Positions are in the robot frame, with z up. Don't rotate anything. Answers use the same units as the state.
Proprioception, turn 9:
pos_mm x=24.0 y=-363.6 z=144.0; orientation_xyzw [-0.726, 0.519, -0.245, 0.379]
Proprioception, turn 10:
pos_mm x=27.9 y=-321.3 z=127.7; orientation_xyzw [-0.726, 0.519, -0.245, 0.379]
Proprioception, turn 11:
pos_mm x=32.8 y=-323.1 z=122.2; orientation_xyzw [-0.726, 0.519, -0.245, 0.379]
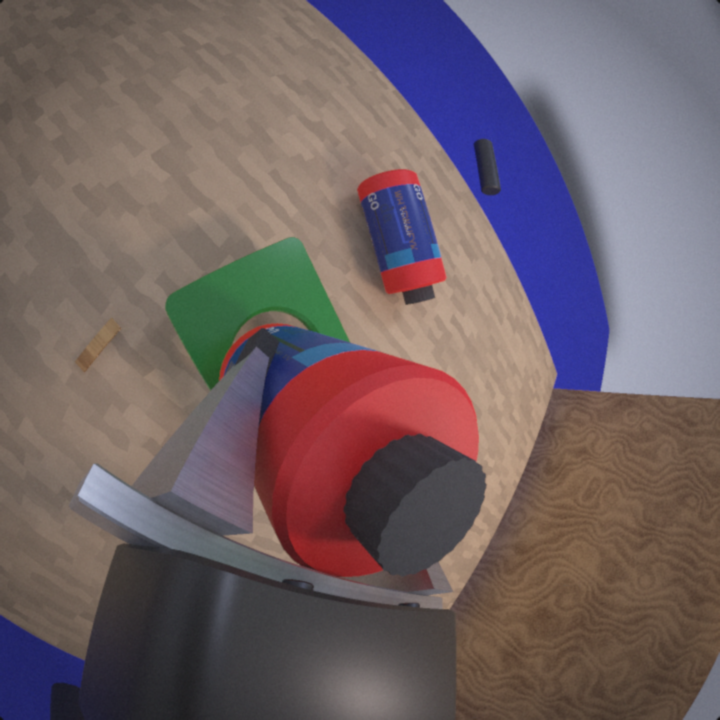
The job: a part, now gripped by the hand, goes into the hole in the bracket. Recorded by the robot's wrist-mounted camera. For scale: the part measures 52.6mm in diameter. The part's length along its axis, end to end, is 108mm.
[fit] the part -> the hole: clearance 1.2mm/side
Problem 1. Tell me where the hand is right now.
x=32.8 y=-323.1 z=122.2
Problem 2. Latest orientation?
[-0.726, 0.519, -0.245, 0.379]
